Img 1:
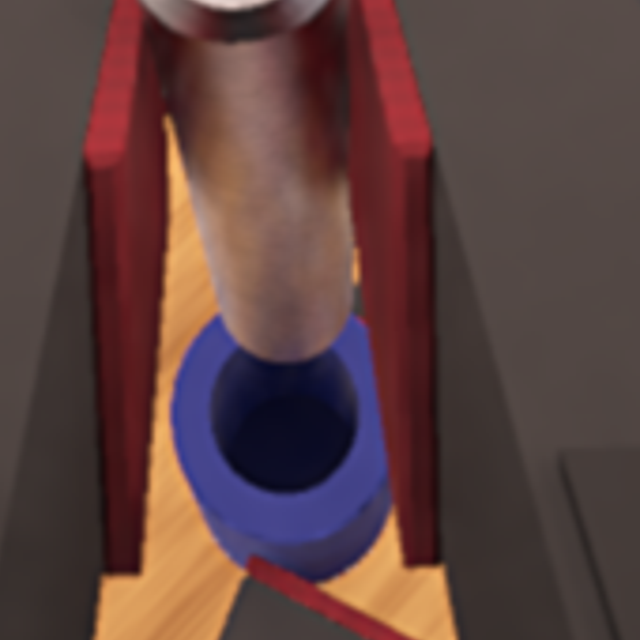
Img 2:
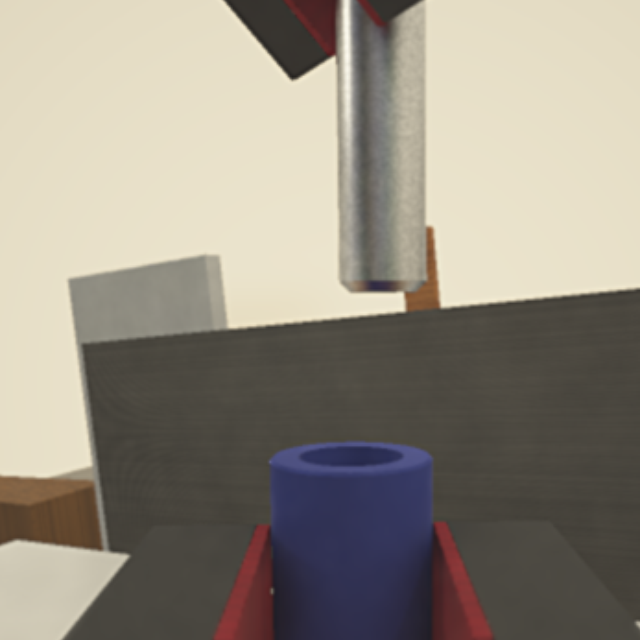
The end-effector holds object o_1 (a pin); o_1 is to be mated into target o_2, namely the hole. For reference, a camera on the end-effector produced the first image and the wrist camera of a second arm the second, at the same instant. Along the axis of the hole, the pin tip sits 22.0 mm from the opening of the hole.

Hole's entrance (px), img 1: [284, 409]
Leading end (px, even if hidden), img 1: [285, 292]
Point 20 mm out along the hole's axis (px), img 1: [274, 354]
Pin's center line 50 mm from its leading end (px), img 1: [251, 48]
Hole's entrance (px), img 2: [351, 455]
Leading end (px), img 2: [382, 292]
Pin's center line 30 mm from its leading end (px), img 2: [381, 60]
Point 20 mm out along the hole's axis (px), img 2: [349, 307]
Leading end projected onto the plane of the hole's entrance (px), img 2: [383, 454]
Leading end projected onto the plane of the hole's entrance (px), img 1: [295, 359]
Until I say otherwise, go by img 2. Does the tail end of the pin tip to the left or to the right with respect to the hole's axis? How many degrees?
0°
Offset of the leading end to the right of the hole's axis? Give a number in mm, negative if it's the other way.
4.5
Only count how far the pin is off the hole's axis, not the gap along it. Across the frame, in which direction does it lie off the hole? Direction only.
right
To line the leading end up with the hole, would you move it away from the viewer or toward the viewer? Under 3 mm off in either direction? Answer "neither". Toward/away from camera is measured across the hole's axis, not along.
neither
